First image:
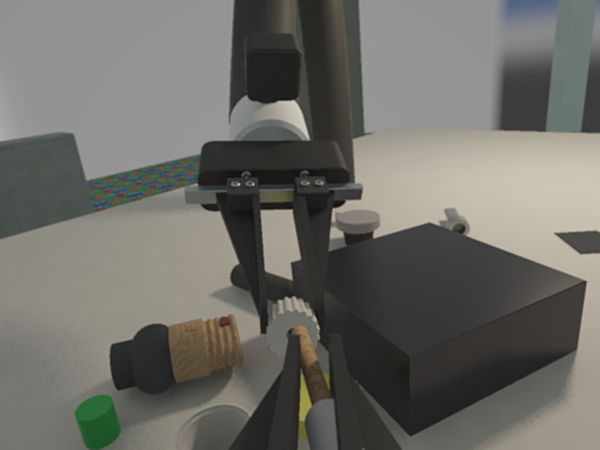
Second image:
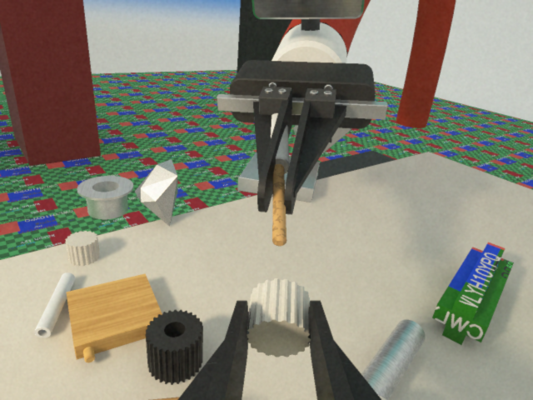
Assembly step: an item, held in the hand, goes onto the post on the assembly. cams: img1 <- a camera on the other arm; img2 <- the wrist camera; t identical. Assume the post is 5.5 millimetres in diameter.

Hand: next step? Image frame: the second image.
Swing the item's rear end 3° to the right, pivoting on its leading end. Move the item 9.0 mm toward the viewer. Then push it straight on.
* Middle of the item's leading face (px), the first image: (293, 335)
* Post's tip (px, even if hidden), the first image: (299, 331)
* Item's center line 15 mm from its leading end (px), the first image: (291, 321)
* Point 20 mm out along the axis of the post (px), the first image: (292, 312)
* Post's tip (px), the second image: (279, 243)
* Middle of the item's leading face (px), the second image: (280, 298)
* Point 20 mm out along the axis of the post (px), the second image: (280, 284)
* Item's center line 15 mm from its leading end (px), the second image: (278, 335)
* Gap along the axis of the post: 18.8 mm
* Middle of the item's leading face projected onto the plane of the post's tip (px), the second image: (279, 259)
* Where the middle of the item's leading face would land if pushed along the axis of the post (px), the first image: (299, 355)
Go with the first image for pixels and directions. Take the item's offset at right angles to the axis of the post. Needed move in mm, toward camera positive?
8.7 mm
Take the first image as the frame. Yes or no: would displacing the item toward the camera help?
Yes
